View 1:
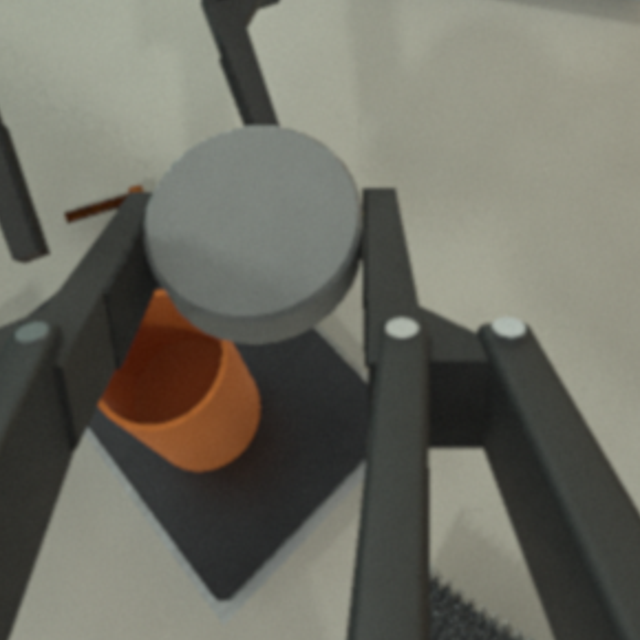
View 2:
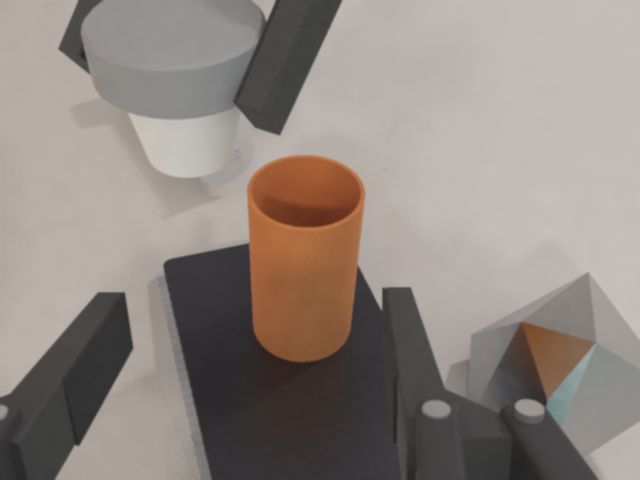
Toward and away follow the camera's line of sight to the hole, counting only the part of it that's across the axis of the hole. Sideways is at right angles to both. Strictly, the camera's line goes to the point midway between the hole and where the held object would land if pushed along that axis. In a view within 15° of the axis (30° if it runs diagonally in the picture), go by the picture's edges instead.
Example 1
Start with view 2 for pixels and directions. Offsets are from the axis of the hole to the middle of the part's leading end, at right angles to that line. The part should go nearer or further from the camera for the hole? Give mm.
Nearer, 4.1 mm.

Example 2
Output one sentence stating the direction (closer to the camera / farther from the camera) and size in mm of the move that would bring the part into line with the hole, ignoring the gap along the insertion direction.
Move it 4.1 mm closer to the camera.

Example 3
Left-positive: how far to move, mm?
-31.0 mm

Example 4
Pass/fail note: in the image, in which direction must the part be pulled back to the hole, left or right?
Right

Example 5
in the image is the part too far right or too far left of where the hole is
too far left
